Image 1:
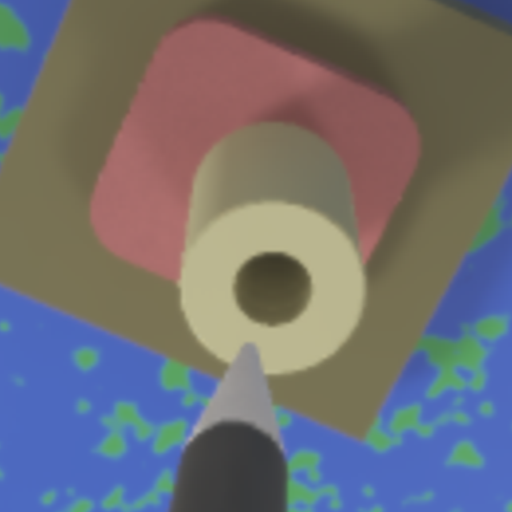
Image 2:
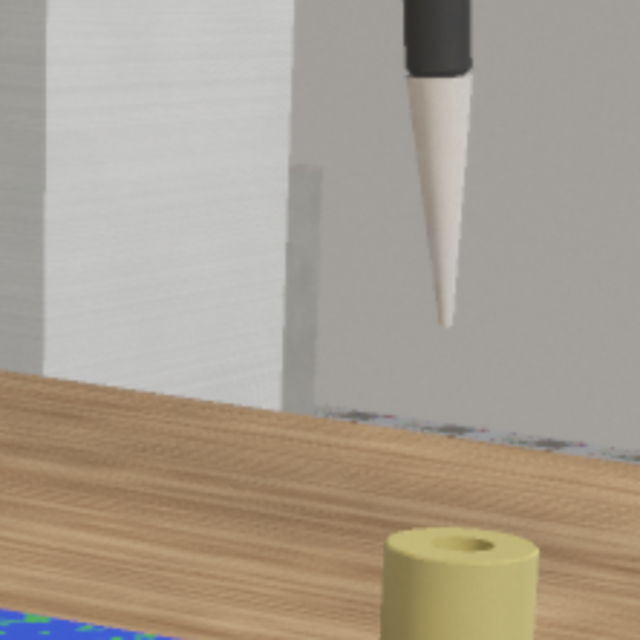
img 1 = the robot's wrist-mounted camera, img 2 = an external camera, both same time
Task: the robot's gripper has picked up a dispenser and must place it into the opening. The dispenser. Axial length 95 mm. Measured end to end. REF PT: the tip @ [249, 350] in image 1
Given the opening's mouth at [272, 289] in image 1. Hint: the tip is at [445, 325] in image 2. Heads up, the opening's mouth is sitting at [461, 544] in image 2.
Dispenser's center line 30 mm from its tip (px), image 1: [235, 452]
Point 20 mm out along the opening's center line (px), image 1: [273, 350]
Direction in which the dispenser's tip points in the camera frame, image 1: [0.09, -0.27, 0.96]
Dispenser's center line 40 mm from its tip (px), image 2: [437, 33]
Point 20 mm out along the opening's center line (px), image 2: [469, 407]
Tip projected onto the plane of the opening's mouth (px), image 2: [434, 548]
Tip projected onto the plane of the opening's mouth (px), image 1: [251, 250]
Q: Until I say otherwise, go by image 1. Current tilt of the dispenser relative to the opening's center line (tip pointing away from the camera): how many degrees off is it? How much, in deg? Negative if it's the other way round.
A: +5
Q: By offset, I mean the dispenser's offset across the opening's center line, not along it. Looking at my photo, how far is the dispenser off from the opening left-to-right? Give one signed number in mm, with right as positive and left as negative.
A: -3 mm
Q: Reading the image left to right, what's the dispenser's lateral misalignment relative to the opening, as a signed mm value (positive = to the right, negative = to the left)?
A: -3 mm
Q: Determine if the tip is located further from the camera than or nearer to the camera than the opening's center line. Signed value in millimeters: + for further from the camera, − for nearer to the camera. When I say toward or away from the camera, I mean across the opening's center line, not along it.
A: -5
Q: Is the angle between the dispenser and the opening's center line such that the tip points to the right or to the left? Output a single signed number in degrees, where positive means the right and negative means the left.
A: +2
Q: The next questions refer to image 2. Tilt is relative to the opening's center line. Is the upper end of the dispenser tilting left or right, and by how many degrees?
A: Left, 4 degrees
